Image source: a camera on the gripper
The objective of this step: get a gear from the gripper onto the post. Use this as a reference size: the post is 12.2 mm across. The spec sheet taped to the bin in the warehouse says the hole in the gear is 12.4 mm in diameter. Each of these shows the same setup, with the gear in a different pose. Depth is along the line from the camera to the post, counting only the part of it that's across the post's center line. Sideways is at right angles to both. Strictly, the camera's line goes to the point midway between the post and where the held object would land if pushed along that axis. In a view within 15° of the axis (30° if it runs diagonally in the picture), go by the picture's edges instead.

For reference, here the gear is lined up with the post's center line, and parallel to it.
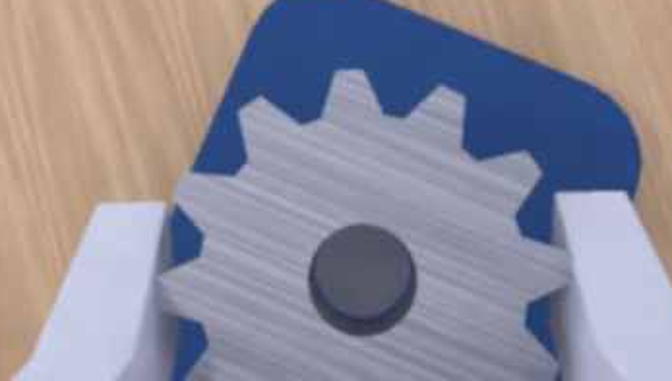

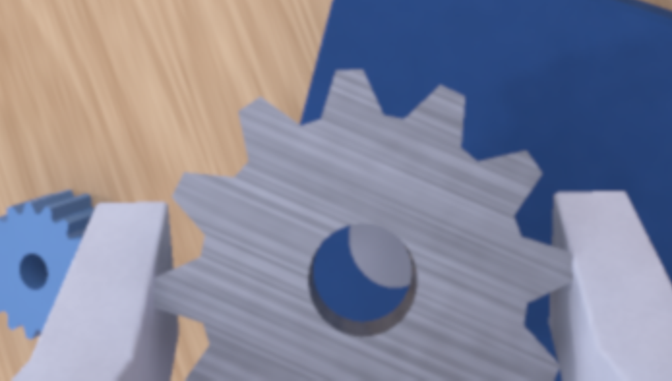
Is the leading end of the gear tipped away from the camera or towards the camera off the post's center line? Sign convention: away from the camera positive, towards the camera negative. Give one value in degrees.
28
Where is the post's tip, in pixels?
[389, 242]
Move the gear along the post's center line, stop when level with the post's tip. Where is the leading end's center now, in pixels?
[400, 248]
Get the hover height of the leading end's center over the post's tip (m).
0.0118

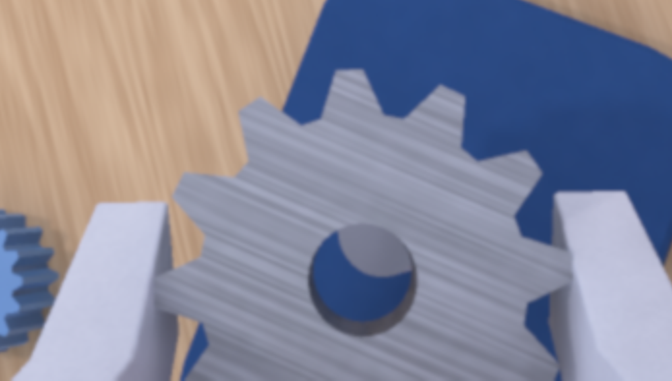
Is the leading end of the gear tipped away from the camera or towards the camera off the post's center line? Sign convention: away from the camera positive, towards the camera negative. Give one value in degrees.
17
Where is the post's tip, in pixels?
[380, 230]
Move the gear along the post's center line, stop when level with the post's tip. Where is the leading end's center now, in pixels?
[388, 264]
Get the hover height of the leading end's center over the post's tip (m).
0.0117

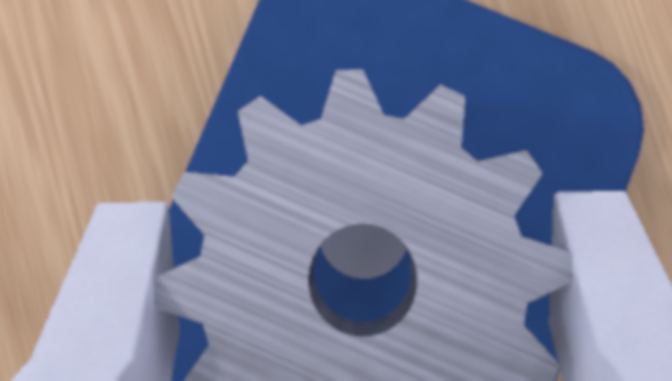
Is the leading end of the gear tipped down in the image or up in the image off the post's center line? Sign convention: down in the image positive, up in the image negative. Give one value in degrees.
1
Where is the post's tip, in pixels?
[363, 231]
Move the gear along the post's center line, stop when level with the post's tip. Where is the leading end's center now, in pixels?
[364, 265]
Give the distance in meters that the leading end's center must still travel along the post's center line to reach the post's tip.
Can't tell exactly when looking along the axis: probably 0.0030 to 0.0220 m. A look from the side would settle it.

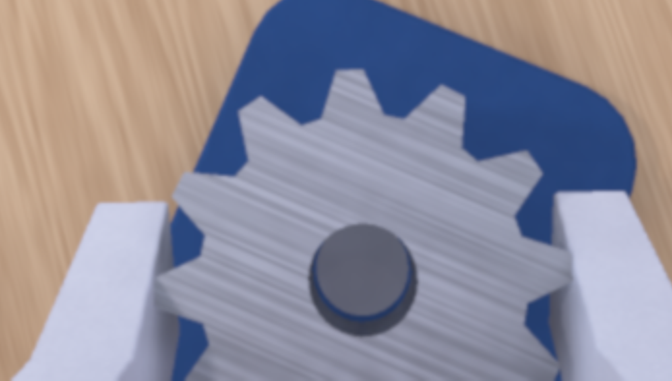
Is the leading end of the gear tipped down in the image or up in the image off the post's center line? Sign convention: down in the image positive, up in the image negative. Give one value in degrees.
0
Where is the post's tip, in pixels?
[362, 267]
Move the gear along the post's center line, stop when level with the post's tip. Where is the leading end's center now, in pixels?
[362, 266]
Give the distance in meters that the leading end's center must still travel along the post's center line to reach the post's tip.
Can't tell exactly when looking along the axis: probably 0.0030 to 0.0220 m. A look from the side would settle it.

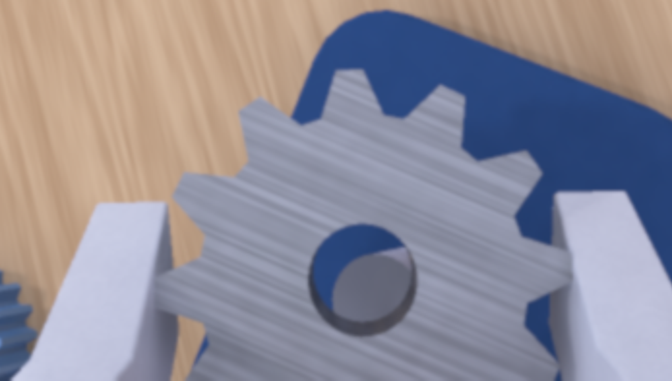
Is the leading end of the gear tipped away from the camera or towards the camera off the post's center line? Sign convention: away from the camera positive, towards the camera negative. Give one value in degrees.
16
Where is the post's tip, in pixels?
[376, 302]
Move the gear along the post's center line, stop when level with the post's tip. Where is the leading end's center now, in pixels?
[378, 266]
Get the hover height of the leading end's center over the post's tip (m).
0.0076

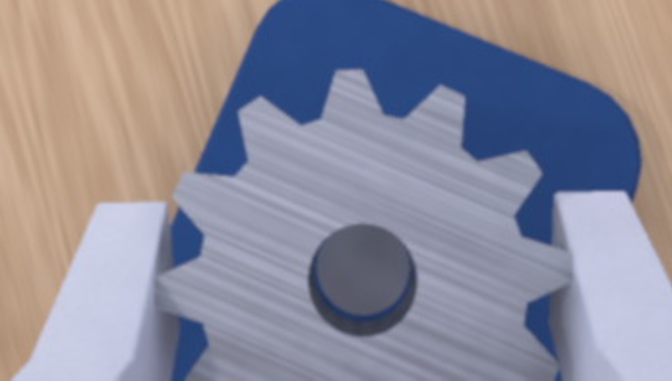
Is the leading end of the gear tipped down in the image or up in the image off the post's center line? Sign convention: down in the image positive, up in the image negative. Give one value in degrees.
0
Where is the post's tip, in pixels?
[362, 266]
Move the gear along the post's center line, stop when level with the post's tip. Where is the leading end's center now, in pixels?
[362, 267]
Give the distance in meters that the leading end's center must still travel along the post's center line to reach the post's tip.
Can't tell exactly when looking along the axis: probably 0.0020 to 0.0210 m. A look from the side would settle it.

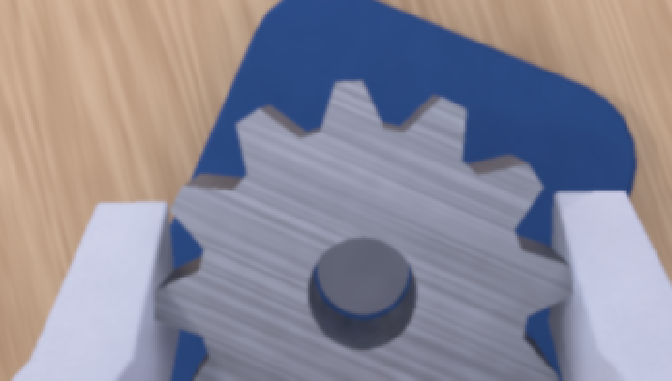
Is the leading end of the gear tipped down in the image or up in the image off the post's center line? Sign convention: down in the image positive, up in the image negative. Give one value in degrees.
-5
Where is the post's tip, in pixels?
[362, 266]
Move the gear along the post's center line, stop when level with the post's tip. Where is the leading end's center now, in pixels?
[362, 266]
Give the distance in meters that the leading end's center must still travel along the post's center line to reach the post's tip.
Can't tell exactly when looking along the axis: probably 0.0040 to 0.0220 m. A look from the side would settle it.
